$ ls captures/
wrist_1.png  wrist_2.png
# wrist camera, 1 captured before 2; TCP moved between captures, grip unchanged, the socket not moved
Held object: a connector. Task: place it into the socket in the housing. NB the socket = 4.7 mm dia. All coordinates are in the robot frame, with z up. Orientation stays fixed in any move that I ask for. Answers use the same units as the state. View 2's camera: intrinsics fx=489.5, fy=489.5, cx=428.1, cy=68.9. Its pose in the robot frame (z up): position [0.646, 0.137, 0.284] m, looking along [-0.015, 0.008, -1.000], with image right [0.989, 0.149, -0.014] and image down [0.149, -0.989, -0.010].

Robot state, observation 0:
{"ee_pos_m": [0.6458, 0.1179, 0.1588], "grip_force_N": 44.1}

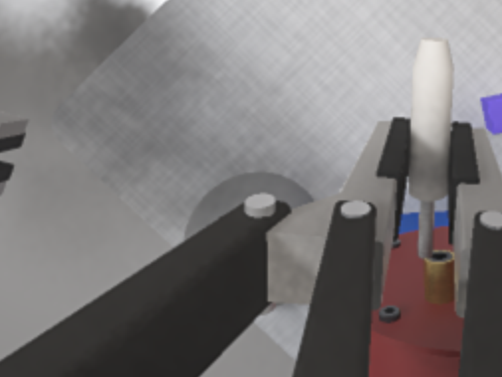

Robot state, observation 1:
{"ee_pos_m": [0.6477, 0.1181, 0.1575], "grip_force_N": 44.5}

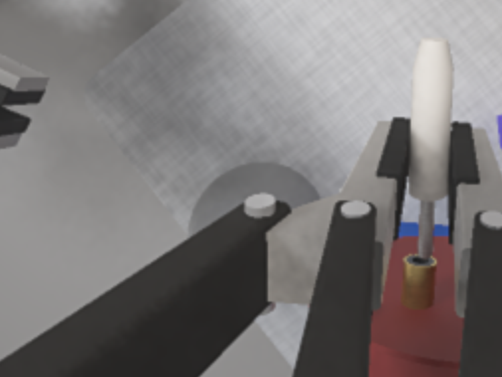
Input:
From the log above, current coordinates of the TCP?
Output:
[0.6477, 0.1181, 0.1575]
